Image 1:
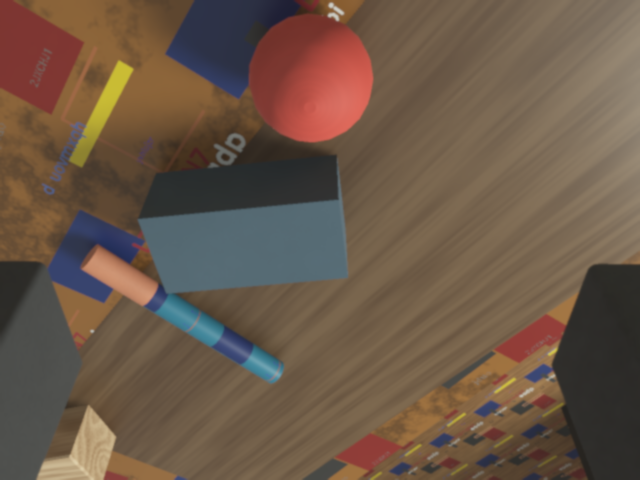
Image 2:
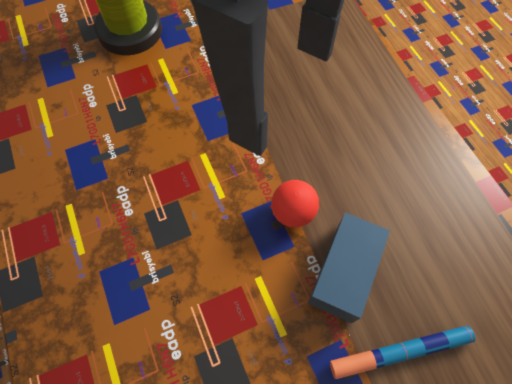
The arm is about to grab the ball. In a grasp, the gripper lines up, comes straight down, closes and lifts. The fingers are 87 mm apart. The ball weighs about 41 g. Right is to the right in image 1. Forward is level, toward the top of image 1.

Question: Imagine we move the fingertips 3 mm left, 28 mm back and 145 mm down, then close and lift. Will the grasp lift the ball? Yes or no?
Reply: No

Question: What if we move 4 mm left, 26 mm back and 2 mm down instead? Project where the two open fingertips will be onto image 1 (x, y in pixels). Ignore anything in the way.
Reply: [84, 395] and [512, 397]

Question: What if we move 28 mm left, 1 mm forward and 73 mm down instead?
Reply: [49, 114] and [374, 116]

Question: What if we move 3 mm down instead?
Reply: [71, 305] and [562, 307]

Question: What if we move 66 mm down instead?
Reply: [150, 132] and [485, 133]

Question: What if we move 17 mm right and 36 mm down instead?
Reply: [196, 197] and [589, 199]

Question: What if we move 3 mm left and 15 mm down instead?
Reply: [79, 260] and [529, 262]
